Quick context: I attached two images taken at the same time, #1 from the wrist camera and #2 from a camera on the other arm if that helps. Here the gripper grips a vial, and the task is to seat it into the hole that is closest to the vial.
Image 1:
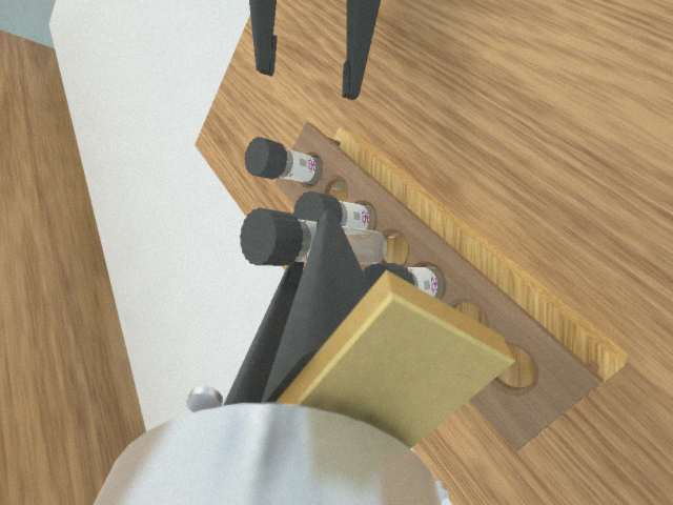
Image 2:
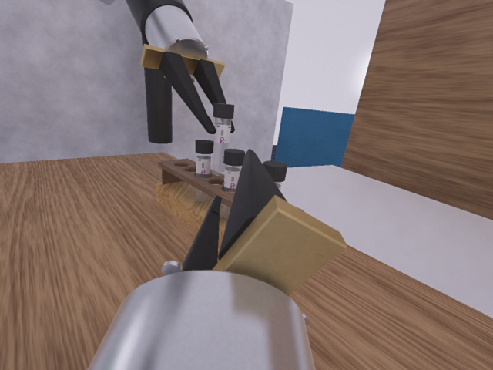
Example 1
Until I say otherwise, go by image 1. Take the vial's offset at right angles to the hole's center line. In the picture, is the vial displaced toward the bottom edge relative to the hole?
No
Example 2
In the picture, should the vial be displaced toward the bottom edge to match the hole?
Yes
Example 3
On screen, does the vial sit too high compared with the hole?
Yes
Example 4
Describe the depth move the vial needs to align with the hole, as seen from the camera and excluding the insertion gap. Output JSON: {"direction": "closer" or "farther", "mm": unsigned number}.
{"direction": "closer", "mm": 3.2}
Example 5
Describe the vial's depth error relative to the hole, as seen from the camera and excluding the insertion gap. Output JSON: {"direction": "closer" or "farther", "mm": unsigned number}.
{"direction": "farther", "mm": 3.2}
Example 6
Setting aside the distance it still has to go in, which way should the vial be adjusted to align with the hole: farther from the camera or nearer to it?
Nearer
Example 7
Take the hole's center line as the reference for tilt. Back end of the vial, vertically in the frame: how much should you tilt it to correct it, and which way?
2°, down
